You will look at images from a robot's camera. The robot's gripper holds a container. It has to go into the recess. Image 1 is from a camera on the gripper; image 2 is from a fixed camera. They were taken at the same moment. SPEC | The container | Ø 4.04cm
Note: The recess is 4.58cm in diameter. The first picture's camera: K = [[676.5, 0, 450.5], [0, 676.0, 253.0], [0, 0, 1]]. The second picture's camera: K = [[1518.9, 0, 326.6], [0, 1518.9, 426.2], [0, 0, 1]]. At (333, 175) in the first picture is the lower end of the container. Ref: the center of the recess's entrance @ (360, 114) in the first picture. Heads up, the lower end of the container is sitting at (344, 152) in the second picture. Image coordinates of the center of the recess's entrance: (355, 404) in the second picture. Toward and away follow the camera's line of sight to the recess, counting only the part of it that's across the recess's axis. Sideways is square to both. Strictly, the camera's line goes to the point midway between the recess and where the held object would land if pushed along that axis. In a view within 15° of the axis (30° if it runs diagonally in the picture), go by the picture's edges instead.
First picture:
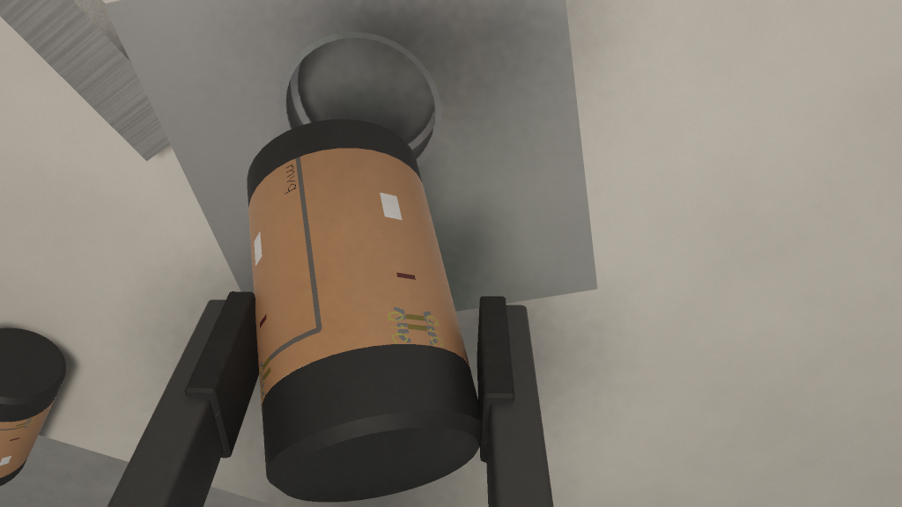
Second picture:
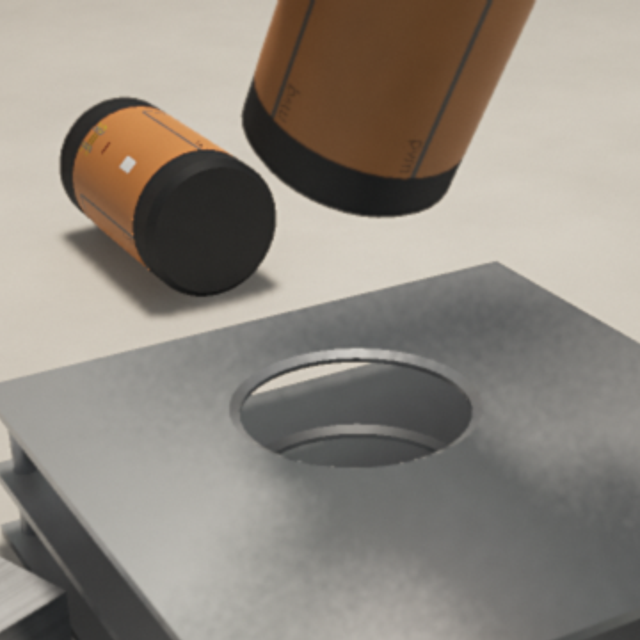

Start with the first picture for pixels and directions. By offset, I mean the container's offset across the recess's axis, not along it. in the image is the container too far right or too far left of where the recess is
too far left

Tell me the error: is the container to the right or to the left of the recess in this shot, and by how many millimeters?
To the left, 2 millimeters

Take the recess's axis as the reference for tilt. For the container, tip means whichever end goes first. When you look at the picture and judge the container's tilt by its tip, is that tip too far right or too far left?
The tip is too far left.

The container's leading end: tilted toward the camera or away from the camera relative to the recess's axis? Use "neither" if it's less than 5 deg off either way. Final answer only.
Toward

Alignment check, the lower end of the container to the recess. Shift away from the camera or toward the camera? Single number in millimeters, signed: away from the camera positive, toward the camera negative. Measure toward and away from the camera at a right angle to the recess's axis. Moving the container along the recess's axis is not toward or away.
5

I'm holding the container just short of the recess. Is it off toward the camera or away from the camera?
It's off toward the camera.
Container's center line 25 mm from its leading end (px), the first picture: (347, 259)
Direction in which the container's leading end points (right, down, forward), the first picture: [-0.22, -0.81, 0.55]
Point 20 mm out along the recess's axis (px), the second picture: (354, 311)
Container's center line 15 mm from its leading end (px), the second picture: (371, 85)
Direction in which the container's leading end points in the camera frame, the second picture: [-0.30, 0.67, 0.68]
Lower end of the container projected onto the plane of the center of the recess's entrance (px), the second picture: (347, 393)
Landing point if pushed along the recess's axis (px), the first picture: (358, 98)

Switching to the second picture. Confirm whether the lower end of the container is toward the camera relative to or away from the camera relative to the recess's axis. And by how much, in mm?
5 mm away

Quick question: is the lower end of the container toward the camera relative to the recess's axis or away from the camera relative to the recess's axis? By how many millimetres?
5 mm away
